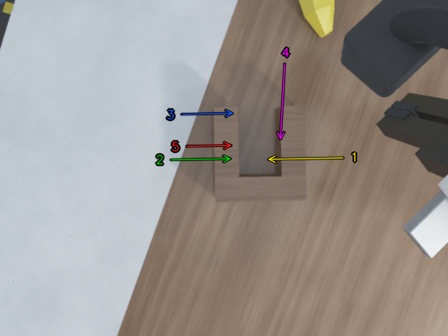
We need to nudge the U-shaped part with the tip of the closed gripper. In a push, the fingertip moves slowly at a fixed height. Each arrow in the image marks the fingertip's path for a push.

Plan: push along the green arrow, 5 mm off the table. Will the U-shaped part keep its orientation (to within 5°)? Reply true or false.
true
